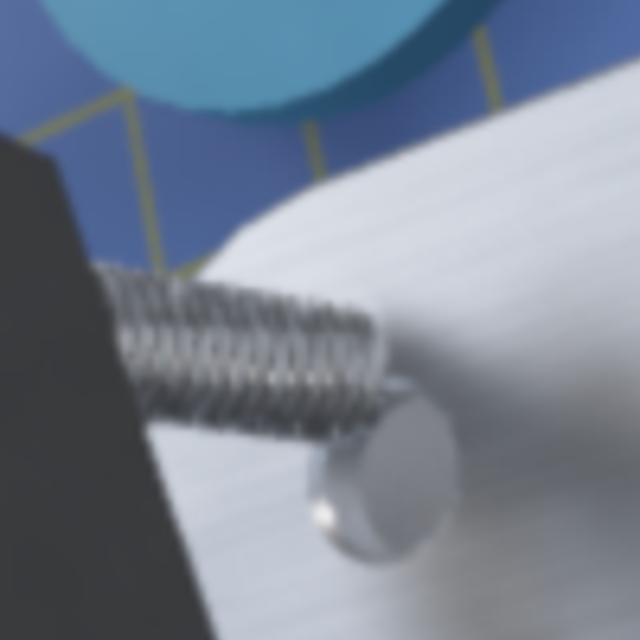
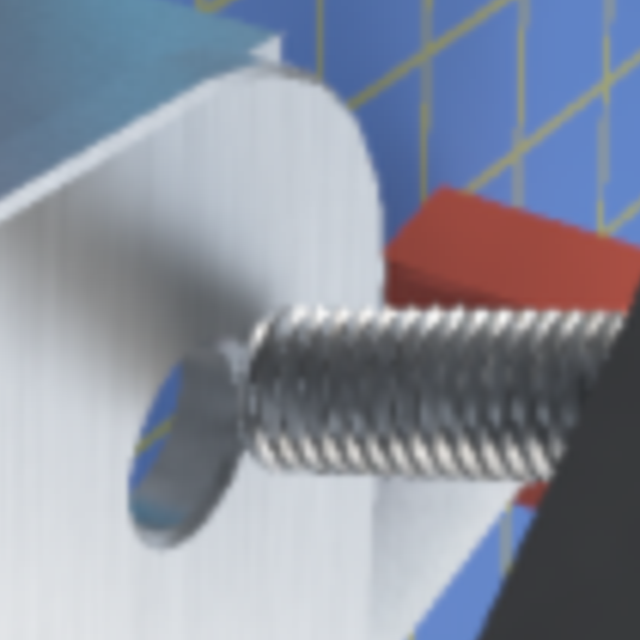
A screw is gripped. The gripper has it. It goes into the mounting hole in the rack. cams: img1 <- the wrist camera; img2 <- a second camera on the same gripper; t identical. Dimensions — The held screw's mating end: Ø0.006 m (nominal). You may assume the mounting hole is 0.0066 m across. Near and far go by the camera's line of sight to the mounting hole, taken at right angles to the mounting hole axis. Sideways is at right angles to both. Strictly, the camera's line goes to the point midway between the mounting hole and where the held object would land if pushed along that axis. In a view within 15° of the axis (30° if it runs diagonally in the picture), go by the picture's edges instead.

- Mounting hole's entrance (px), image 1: (383, 470)
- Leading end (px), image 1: (344, 376)
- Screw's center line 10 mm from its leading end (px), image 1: (149, 347)
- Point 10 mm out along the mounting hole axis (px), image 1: (236, 444)
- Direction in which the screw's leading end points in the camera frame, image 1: [0.75, 0.22, 0.62]
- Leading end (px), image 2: (276, 388)
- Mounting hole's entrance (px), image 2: (193, 443)
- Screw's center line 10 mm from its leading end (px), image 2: (509, 395)
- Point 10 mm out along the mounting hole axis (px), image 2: (424, 529)
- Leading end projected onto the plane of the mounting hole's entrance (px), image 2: (258, 382)
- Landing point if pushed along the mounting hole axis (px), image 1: (356, 378)

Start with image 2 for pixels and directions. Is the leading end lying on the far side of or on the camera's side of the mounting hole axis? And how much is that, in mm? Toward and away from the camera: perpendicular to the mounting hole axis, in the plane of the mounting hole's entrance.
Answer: Far side, 3 mm

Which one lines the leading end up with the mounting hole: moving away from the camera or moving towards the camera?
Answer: Towards

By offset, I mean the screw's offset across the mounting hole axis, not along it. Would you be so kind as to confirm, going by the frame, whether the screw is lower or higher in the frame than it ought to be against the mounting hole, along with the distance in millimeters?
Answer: Higher, 3 mm

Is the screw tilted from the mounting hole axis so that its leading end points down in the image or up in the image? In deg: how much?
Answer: Down, 14°

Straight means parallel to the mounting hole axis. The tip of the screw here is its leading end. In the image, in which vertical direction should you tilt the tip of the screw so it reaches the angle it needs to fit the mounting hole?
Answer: Up

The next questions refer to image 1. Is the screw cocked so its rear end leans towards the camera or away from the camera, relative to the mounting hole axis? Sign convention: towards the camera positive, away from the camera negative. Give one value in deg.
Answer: -15

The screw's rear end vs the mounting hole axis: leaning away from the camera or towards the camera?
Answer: Away
